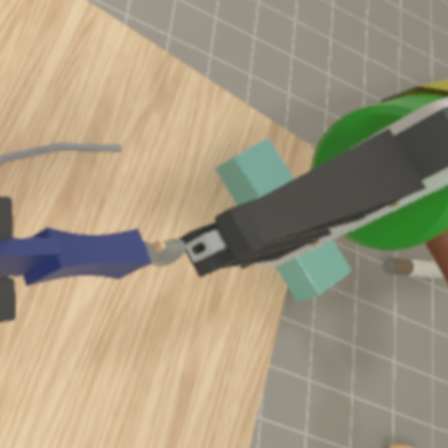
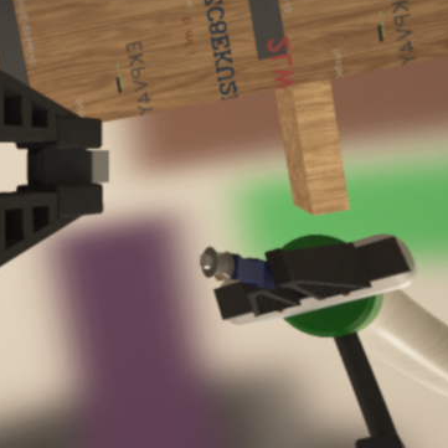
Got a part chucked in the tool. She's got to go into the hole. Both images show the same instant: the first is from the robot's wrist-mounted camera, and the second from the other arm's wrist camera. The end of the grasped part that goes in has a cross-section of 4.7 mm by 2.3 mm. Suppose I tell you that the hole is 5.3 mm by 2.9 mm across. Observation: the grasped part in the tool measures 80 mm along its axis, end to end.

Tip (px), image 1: (177, 252)
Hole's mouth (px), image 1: (198, 248)
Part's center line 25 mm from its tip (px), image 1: (119, 254)
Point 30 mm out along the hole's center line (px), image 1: (135, 272)
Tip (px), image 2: (203, 260)
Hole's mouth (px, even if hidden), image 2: (100, 166)
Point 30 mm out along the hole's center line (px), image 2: (165, 166)
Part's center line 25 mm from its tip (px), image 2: (229, 266)
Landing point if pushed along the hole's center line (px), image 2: (108, 284)
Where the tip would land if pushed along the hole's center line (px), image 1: (282, 212)

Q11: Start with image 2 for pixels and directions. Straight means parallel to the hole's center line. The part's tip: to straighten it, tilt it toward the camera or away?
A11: Away, by 9.8°.

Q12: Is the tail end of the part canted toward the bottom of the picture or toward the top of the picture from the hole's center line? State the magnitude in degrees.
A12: Down, 11.5 degrees

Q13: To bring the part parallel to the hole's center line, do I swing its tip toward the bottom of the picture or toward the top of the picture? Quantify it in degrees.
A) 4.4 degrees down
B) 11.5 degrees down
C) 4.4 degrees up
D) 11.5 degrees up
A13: B

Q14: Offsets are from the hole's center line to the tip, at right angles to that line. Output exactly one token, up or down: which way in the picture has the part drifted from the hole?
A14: down

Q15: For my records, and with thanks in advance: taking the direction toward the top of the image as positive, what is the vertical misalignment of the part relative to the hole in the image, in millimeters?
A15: -30 mm

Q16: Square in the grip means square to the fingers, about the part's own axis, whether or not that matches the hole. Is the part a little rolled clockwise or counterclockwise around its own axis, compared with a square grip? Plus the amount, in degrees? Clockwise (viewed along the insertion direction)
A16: Counterclockwise, 21.7 degrees

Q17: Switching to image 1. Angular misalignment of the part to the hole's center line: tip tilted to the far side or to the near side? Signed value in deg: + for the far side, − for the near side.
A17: 12.1

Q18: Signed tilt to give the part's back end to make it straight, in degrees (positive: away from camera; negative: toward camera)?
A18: +12.1°

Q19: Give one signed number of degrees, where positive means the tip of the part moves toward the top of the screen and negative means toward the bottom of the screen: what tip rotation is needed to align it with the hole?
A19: 9.1

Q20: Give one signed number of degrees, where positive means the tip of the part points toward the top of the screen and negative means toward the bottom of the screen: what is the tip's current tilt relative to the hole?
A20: -9.1
